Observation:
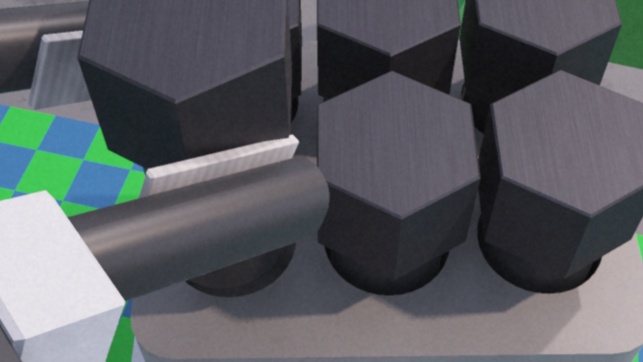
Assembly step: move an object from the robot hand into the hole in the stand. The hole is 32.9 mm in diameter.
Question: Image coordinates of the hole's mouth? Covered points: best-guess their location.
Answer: x=232, y=239
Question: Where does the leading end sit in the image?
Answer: x=225, y=234
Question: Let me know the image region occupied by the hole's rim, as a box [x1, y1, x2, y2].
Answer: [168, 186, 295, 296]
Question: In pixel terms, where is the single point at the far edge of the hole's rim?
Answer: x=223, y=187
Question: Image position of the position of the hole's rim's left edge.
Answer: x=169, y=251
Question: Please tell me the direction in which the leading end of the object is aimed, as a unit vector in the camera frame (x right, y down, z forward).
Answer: [-0.01, 0.60, 0.80]
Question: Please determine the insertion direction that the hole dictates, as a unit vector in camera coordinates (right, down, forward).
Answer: [-0.01, 0.60, 0.80]
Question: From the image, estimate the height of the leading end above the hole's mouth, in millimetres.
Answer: 11.6 mm
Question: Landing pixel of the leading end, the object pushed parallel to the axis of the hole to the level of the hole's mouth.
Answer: x=229, y=257
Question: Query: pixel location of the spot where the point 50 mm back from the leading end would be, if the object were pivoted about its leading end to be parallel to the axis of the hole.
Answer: x=202, y=107
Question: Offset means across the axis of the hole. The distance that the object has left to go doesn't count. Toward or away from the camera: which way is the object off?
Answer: Toward the camera
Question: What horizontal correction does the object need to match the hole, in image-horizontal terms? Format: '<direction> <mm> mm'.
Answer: right 1.5 mm
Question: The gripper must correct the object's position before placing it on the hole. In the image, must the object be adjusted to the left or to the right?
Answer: To the right
